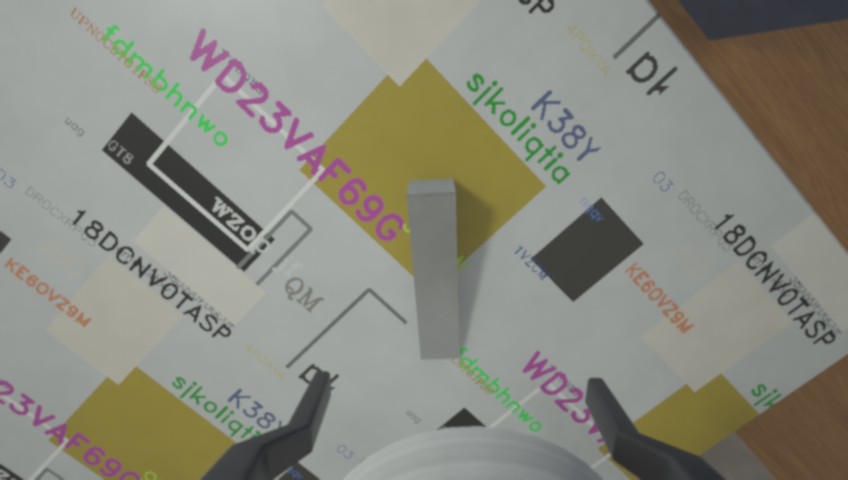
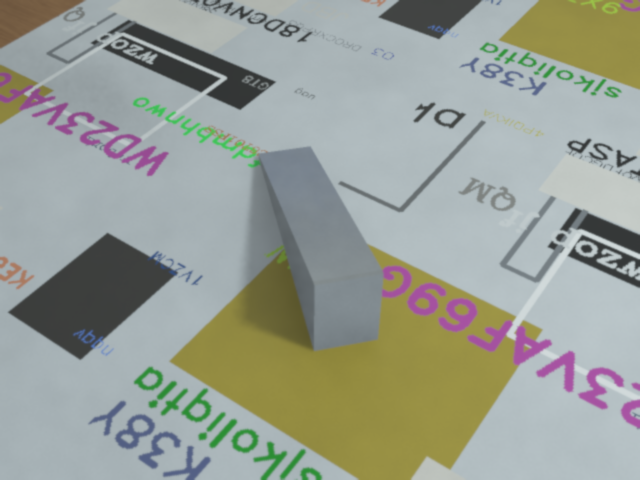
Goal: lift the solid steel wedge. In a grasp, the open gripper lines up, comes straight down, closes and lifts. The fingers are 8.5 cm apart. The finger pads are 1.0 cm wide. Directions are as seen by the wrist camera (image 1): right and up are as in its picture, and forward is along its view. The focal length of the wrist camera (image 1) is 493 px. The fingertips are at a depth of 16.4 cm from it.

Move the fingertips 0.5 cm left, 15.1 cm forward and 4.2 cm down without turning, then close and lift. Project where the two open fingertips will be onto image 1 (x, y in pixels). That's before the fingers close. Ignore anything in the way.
(366, 381) and (499, 384)

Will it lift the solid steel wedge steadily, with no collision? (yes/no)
no
